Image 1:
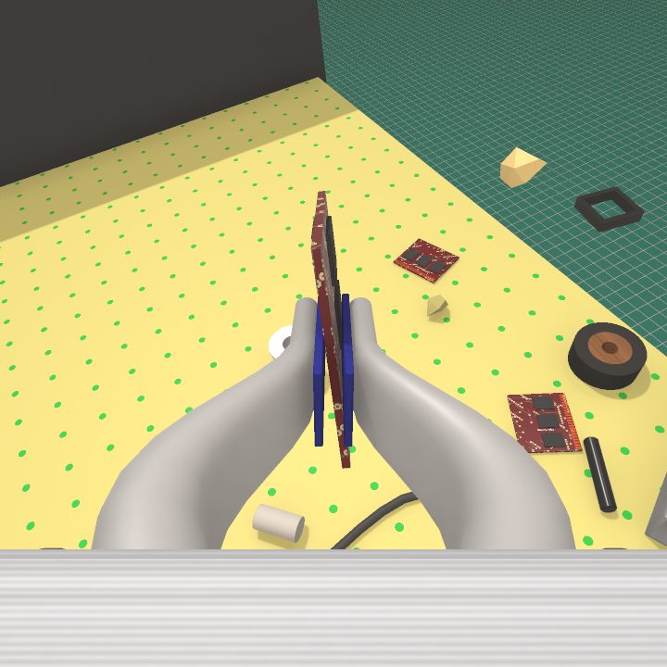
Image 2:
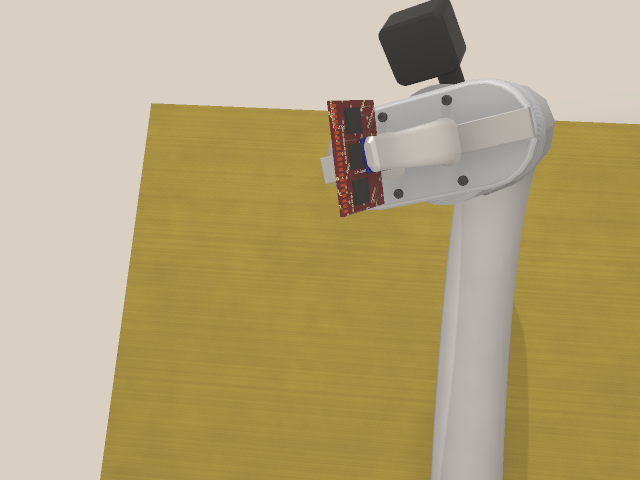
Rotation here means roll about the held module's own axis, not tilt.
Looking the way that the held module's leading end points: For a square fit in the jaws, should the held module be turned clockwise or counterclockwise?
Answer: Clockwise

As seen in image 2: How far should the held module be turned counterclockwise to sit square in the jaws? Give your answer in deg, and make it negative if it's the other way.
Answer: 7
